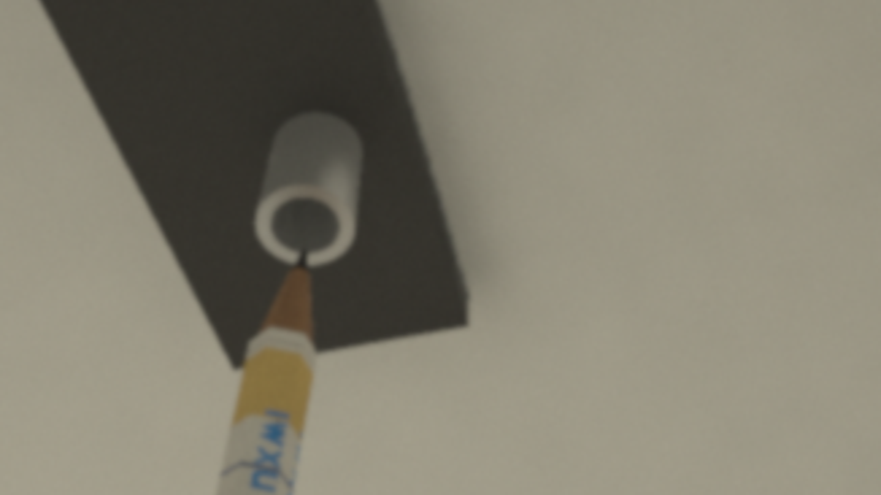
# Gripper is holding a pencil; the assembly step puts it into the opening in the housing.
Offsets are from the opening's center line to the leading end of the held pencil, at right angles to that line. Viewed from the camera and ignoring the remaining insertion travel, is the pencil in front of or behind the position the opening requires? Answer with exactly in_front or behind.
behind

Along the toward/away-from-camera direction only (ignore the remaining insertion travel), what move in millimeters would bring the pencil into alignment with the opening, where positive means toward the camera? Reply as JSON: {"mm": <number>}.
{"mm": 5}

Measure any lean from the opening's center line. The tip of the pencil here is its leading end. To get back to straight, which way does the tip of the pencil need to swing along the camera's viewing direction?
Away from the camera

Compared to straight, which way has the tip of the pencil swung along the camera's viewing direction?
Toward the camera

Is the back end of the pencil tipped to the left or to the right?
left
